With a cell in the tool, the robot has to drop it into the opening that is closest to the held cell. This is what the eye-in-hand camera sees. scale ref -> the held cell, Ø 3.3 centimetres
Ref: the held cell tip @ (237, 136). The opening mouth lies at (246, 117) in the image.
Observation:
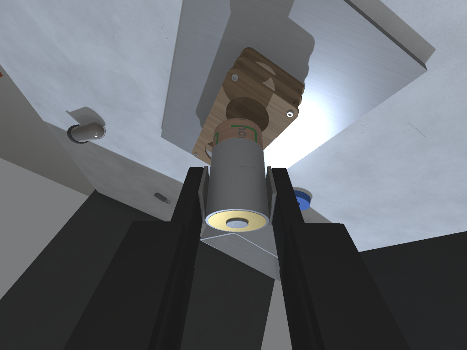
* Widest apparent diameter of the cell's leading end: 48 px
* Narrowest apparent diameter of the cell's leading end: 35 px
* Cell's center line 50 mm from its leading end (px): (237, 203)
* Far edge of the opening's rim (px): (239, 131)
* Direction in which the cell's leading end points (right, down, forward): [0.02, -0.83, 0.56]
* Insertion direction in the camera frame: [0.33, -0.78, 0.54]
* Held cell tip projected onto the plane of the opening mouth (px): (246, 117)
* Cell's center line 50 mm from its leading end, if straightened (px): (209, 197)
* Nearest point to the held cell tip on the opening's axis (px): (237, 136)
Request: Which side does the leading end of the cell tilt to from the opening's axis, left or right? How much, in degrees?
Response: Left, 18°
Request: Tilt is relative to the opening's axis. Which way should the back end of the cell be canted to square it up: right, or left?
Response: It should be canted left.
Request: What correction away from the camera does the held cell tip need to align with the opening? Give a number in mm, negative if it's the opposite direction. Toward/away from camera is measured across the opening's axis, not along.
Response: 0
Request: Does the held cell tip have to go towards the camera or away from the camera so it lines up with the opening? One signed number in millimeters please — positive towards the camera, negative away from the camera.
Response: 0
